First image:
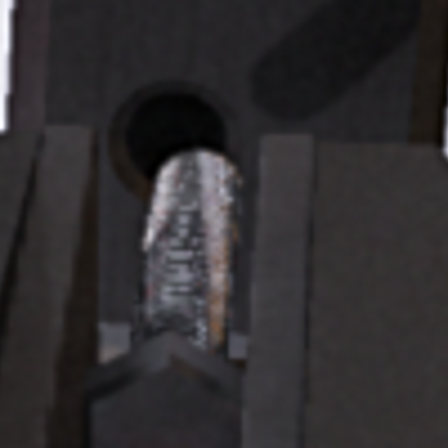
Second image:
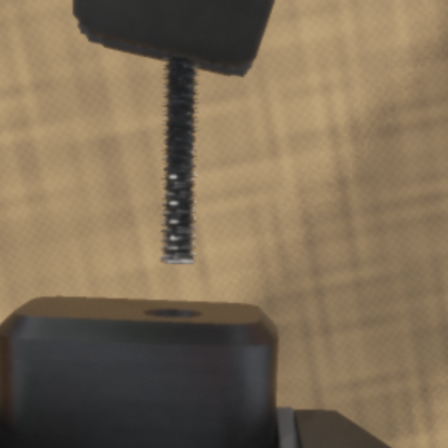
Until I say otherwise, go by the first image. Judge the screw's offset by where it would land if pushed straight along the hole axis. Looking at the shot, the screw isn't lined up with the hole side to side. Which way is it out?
Right

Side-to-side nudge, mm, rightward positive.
-1.4 mm
